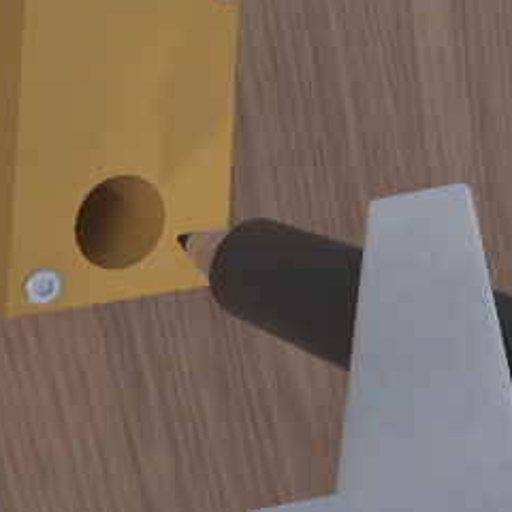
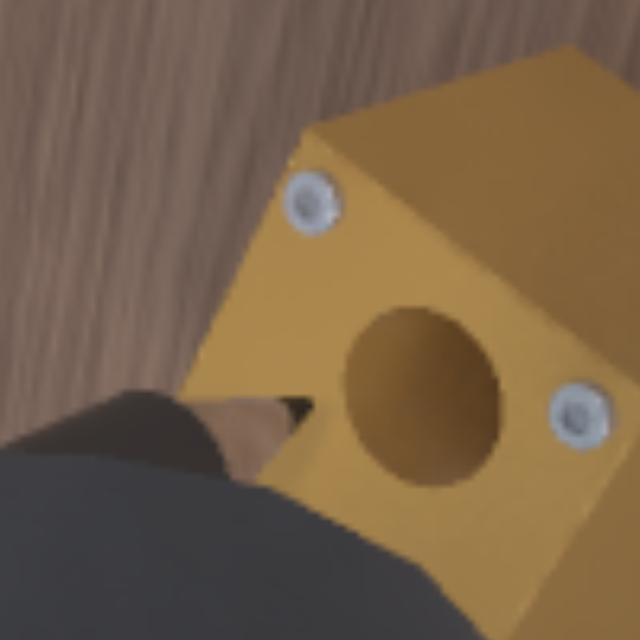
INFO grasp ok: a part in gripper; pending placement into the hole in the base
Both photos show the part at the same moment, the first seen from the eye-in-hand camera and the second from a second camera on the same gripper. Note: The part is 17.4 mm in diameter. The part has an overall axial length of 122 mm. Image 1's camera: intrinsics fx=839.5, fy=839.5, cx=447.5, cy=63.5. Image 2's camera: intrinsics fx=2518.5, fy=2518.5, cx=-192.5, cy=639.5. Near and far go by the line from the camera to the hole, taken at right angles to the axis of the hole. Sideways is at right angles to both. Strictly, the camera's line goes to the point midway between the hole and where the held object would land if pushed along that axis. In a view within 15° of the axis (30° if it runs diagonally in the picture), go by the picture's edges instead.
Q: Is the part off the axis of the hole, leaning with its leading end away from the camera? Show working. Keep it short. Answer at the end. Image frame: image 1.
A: If it were straight, the part would be seen about 33° from end-on
It's seen about 30° from end-on
Its rear end leans 33 - 30 = 3° towards the camera, so its leading end points away from the camera
Answer: yes
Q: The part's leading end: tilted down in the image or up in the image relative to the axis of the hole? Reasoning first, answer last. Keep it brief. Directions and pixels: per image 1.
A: Leading end at [181, 238]
50 mm back along its center line: [334, 299]
If it were straight, that would be at [351, 283]
The difference has a component of 19.1 px down in the image
At about 6.62 px/mm, that's 19.1 / 6.62 = 2.9 mm
Its rear end leans asin(2.9 / 50) = 3° that way, so its leading end points up in the image
Answer: up
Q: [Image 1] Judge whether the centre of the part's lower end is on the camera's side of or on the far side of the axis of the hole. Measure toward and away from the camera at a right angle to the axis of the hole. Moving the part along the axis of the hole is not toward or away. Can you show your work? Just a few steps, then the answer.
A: Image 1: leading end at [181, 238], hole at [121, 222]
Image 2: leading end at [306, 404], hole at [421, 398]
Let g be the gap along the axis, d the offset away from image 1's camera, and s the offset downward in image 1
s ≈ 0.2 mm
In image 1 it looks 11.6 mm out along the axis: 0.49 g + 0.87 d = 11.6
In image 2 it looks -4.1 mm across the axis (down is positive): -0.97 d - 0.23 s = -4.1
Solving: g = 16.3 mm, d = 4.2 mm
Answer: far side
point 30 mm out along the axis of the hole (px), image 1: [202, 243]
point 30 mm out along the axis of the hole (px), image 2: [244, 476]
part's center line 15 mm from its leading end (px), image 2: [223, 445]
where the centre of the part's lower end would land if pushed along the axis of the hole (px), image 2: [399, 364]
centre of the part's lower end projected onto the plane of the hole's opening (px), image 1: [139, 227]
